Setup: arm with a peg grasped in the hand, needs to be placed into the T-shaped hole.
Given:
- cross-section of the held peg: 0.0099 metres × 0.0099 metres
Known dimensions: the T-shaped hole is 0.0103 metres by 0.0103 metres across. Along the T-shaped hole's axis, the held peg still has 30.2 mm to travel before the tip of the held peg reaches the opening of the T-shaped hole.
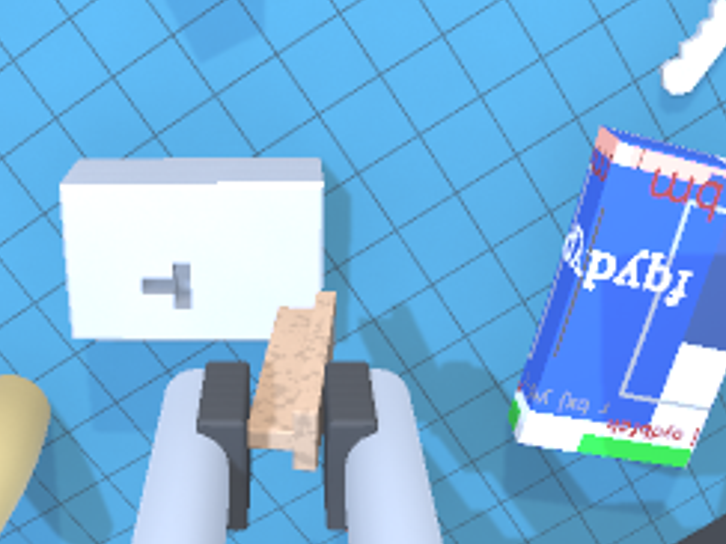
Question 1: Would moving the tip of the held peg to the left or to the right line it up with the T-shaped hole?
left
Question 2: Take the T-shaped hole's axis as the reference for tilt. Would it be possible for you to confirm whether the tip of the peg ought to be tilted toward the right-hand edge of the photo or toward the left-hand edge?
It ought to be tilted toward the left-hand edge.
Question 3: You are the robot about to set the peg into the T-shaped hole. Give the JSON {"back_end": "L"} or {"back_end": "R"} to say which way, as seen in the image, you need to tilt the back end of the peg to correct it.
{"back_end": "R"}
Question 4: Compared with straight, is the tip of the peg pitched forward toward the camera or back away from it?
The tip is pitched forward toward the camera.
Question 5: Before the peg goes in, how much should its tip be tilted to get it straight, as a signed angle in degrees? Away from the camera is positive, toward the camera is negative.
+3.3°
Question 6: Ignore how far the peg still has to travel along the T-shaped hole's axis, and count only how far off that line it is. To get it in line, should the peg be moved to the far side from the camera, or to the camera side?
To the far side from the camera, 10.9 mm.
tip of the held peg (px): (307, 315)
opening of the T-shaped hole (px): (166, 285)
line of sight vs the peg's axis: 27.0 degrees
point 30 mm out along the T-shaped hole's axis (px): (147, 350)
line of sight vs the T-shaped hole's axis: 23.5 degrees
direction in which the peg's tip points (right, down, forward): [0.11, -0.40, 0.91]
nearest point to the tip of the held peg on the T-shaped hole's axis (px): (147, 350)
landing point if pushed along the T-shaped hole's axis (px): (304, 254)
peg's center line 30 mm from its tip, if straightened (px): (310, 399)
